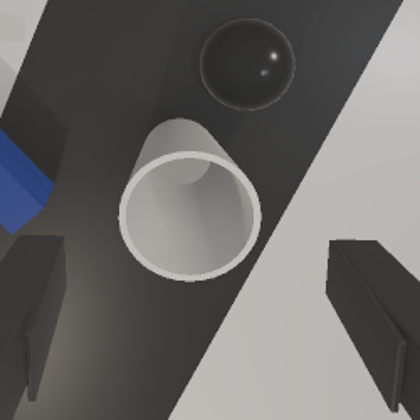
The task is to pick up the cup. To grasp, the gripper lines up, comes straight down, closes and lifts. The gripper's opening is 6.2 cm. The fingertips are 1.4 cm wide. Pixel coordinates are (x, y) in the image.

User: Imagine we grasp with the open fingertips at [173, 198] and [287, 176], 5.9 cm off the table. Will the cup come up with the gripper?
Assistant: Yes.
